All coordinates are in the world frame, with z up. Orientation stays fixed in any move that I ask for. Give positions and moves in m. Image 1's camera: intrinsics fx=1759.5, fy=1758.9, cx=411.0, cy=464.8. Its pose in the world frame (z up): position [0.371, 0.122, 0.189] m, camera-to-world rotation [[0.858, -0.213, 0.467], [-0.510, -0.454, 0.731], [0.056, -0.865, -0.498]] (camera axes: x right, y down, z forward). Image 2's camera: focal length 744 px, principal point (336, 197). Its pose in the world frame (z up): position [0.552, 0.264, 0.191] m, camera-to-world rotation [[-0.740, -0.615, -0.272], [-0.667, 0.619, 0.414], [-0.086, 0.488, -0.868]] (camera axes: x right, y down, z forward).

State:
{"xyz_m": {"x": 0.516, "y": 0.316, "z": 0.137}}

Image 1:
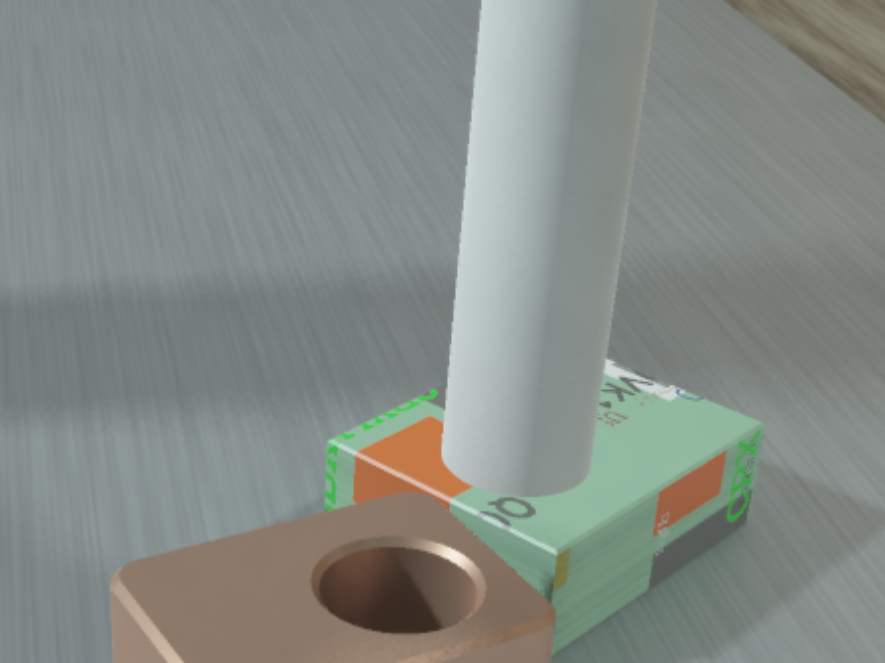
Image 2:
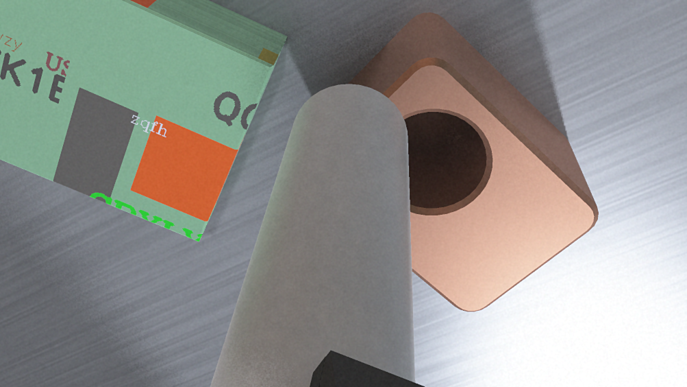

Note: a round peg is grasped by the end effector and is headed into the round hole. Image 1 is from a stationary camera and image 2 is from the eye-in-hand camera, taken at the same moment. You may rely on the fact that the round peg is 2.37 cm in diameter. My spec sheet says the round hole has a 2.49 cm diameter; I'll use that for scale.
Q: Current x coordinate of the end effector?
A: 0.516 m
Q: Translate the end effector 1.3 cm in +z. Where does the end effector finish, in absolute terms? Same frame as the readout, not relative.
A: {"x": 0.516, "y": 0.316, "z": 0.150}
